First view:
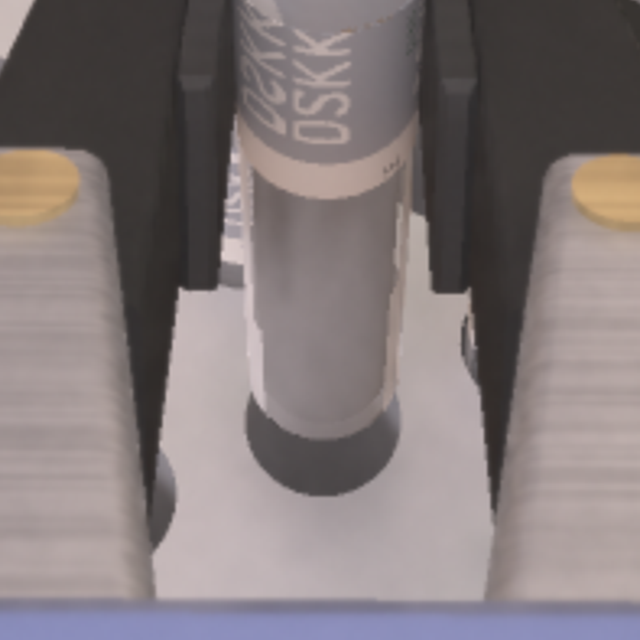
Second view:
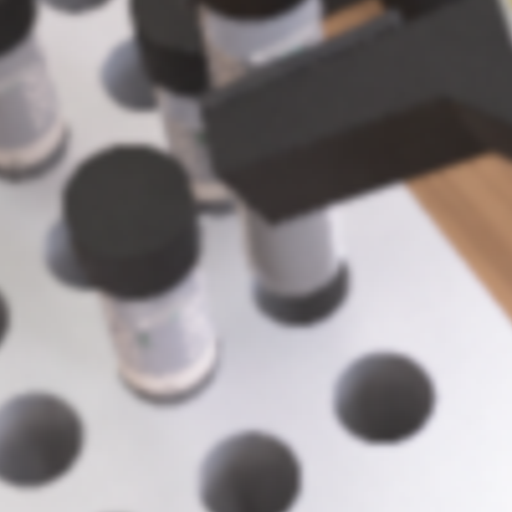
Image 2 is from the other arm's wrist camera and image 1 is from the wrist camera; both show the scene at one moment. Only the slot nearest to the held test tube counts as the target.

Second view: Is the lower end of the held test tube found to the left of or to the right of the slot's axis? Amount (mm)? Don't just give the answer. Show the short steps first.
Tip at (293, 256), slot at (300, 282)
Gap along the axis ≈ 6.3 mm
Pushed straight in, it lands at (297, 283)
Its miss has a component of 2.9 px left
Scale that way ≈ 8.92 px/mm
Offset = 2.9 / 8.92 = 0.3 mm
So: left, 0.3 mm

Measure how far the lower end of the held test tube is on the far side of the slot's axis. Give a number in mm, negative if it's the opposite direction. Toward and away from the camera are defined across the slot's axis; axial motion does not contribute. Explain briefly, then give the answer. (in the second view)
The second view: tip at (293, 256), slot at (300, 282)
The first view: tip at (323, 372), slot at (323, 419)
Let g be the gap along the axis, d the offset away from the second view's camera, and s the offset to the right in the second view
s ≈ -0.3 mm
In the second view it looks 3.0 mm out along the axis: 0.47 g + 0.88 d = 3.0
In the first view it looks 0.0 mm across the axis (right is positive): 1.0 d - 0.08 s = 0.0
Solving: g = 6.4 mm, d = 0.0 mm
So: 0.0

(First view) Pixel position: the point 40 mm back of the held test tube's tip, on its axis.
(328, 26)

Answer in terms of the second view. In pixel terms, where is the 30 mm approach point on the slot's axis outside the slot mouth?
(281, 141)

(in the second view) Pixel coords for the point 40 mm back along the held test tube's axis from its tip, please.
(265, 51)

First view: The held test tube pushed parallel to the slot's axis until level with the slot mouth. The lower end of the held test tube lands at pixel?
(323, 414)
